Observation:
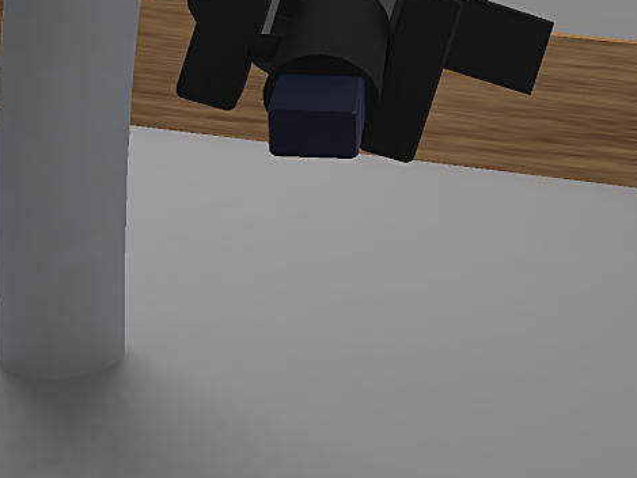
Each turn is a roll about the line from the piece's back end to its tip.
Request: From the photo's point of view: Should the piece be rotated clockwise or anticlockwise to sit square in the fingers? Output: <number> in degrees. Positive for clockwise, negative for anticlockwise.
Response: +17
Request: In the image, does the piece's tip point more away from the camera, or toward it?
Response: Toward
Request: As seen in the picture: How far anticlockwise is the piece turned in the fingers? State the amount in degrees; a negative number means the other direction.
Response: +17
